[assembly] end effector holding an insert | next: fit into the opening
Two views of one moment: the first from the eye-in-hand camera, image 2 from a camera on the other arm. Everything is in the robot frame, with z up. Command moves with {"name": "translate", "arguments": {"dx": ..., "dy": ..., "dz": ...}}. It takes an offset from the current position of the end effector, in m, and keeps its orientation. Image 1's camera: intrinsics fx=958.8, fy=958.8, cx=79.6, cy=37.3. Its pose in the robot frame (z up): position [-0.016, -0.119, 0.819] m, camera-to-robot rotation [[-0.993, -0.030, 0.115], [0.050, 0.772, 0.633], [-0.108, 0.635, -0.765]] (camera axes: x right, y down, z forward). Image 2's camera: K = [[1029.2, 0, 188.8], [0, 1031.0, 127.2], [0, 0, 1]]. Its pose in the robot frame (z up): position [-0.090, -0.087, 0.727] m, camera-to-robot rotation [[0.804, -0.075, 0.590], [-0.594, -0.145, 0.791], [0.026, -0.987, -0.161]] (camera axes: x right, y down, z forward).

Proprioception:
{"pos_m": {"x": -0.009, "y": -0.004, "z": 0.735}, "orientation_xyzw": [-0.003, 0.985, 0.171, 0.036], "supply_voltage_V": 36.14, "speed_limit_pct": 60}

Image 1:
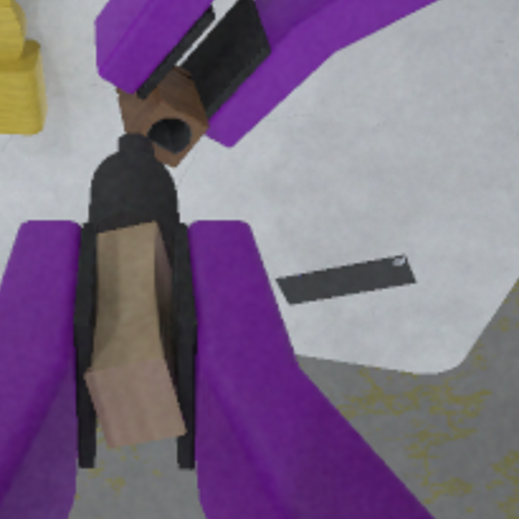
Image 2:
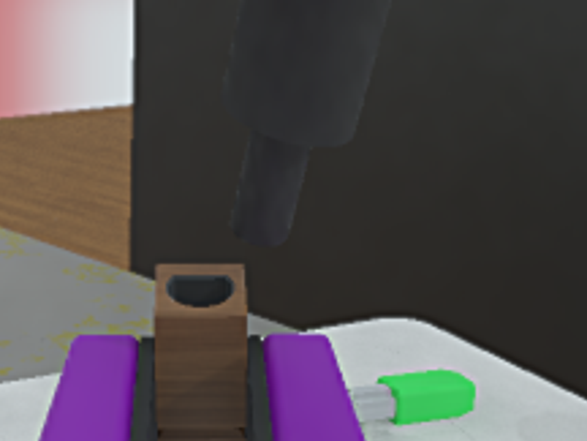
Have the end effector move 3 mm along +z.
{"name": "translate", "arguments": {"dx": 0.000, "dy": 0.000, "dz": 0.003}}
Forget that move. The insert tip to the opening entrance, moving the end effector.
{"name": "translate", "arguments": {"dx": -0.006, "dy": 0.004, "dz": -0.008}}
